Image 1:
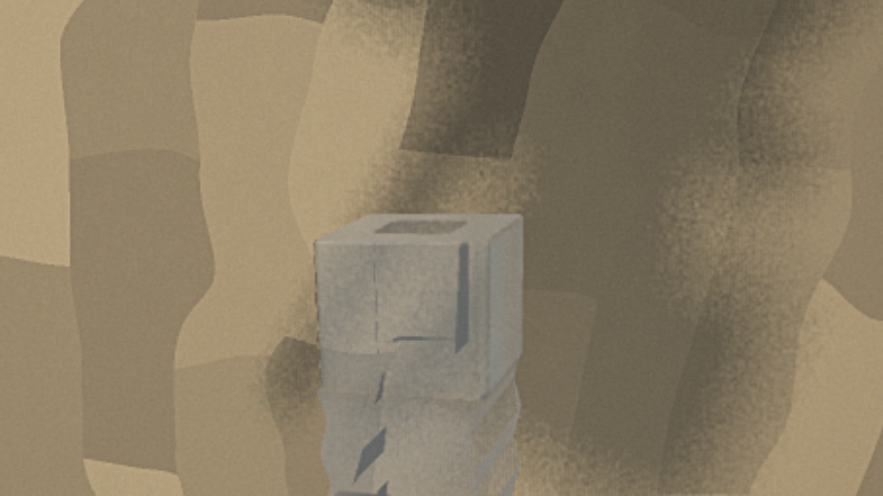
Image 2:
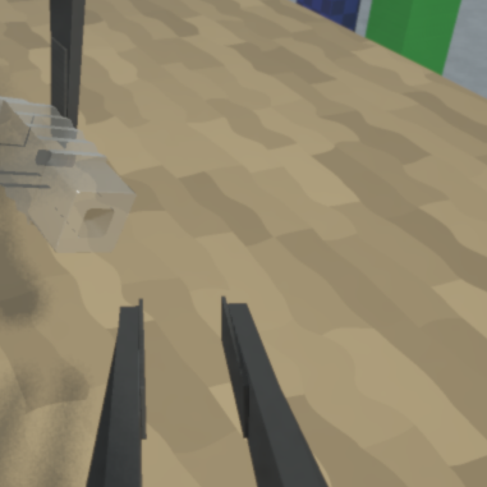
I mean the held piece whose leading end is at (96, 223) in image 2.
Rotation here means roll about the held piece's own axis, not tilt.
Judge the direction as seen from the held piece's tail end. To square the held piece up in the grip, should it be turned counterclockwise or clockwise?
clockwise
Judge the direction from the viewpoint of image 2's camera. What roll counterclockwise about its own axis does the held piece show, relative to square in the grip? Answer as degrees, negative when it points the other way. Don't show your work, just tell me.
-19.6
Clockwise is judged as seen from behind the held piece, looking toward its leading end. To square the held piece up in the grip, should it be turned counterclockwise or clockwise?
clockwise
